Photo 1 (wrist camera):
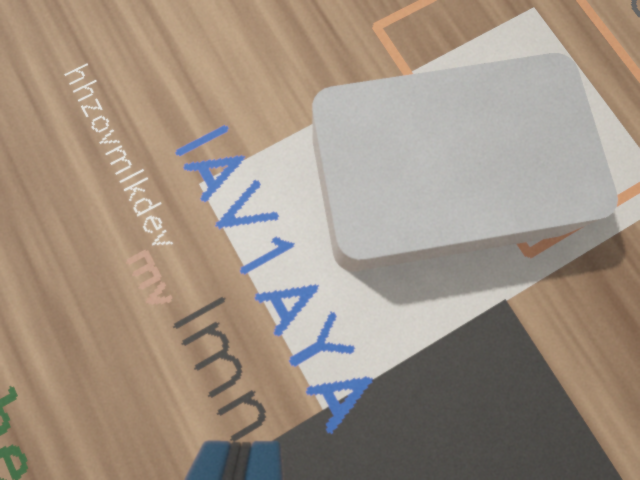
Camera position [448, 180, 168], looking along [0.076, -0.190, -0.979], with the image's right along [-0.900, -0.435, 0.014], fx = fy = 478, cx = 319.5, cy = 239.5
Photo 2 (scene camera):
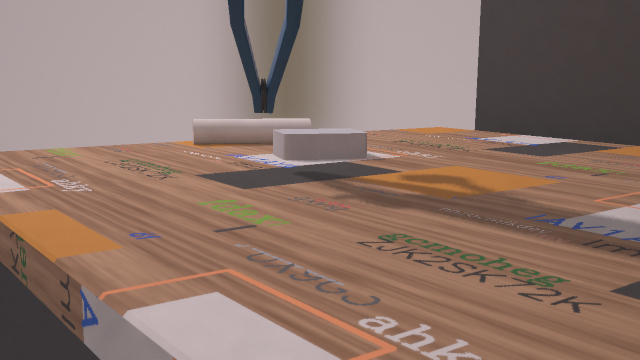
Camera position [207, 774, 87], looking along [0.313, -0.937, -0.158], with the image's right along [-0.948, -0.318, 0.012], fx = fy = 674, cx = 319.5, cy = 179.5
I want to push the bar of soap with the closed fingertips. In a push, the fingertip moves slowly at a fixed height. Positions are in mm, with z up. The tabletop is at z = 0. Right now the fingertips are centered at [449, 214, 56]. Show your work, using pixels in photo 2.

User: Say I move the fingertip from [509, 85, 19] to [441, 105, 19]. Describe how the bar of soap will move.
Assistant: Center of mass: [319, 143]
Path: [259, 133] to [311, 137]
Looking along the push, its line passes 1 mm right of the center of mass.
The fingertip meets that side 38° from head-on, so it slides along it, and the force ends up right of the center of mass.
That turns it counterclockwise.
Answer: It slides, and turns counterclockwise by about 20° (seen from above).
